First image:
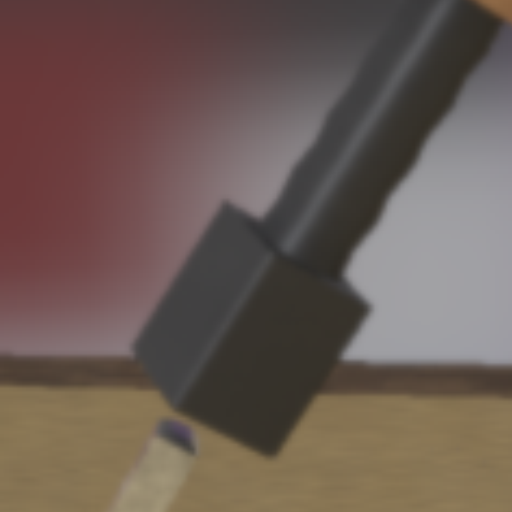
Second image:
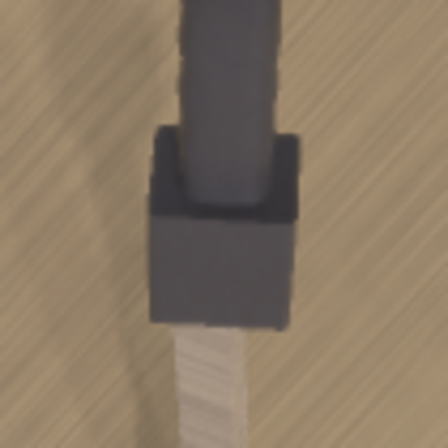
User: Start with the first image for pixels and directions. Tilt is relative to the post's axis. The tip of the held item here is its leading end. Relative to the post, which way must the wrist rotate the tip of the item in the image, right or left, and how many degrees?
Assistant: Right, 3 degrees
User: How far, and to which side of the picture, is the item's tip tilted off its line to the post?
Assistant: 3° to the left
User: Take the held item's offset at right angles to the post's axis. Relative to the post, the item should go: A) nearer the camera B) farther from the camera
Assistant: B
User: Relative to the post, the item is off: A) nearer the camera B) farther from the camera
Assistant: A
